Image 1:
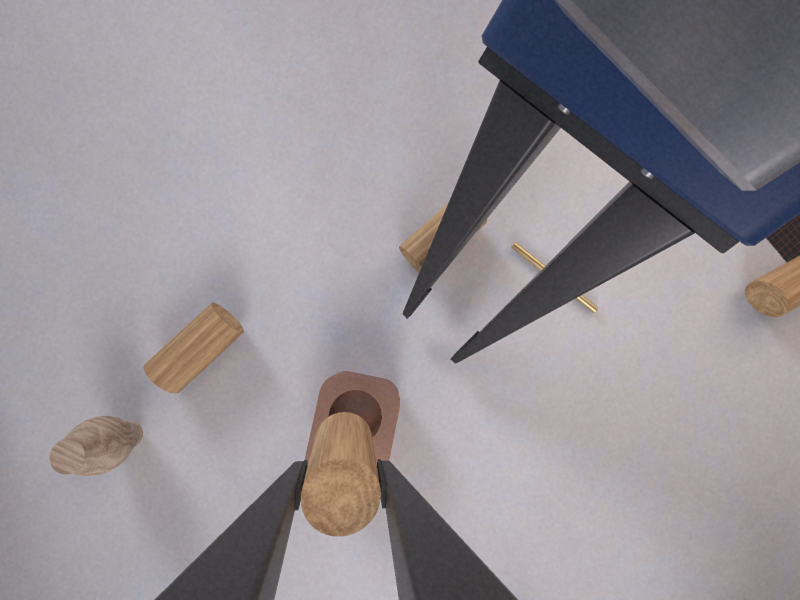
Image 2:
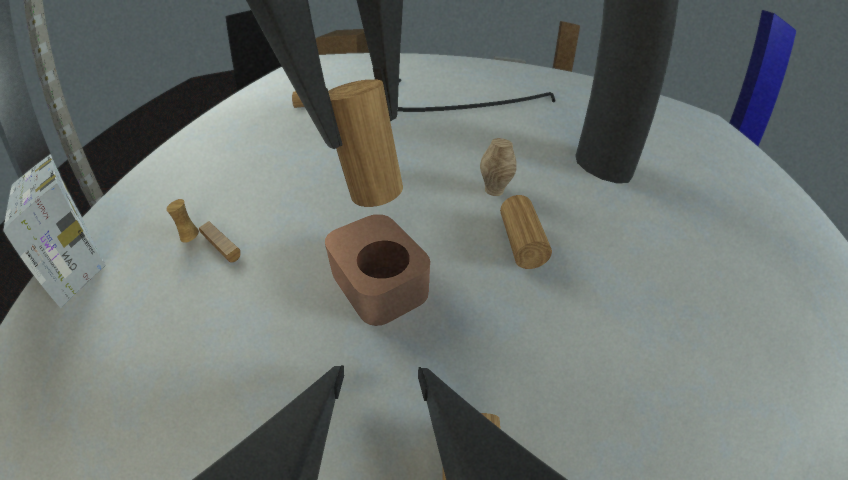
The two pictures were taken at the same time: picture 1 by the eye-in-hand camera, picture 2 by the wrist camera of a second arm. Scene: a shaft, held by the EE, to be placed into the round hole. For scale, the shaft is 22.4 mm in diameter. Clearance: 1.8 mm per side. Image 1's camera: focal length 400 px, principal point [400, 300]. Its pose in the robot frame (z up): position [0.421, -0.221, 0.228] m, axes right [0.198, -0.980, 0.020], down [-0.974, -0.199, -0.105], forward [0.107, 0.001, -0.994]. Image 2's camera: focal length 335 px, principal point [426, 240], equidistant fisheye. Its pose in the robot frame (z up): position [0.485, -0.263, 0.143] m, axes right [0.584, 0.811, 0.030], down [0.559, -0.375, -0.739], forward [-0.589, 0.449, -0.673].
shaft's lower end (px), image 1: [343, 440]
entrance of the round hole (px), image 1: [355, 417]
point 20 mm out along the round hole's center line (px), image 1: [351, 425]
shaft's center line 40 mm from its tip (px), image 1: [341, 488]
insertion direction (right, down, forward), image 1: [-0.02, 0.11, 0.99]
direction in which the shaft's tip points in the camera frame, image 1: [-0.13, -0.01, 0.99]
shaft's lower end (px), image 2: [376, 190]
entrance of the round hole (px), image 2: [383, 258]
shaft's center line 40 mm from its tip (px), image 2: [354, 101]
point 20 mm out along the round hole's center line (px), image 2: [380, 227]
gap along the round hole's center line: 37.9 mm
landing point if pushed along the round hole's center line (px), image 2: [381, 255]
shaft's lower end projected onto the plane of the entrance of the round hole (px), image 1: [352, 421]
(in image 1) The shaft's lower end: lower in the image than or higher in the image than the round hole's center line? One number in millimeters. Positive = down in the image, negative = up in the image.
2.1
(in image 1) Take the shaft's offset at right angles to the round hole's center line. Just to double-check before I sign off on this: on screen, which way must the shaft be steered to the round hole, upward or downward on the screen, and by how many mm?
Upward, 2.1 mm
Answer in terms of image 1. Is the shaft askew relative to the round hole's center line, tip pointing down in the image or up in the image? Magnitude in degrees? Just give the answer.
up, 6.4°
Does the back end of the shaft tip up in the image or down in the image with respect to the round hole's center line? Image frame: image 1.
down
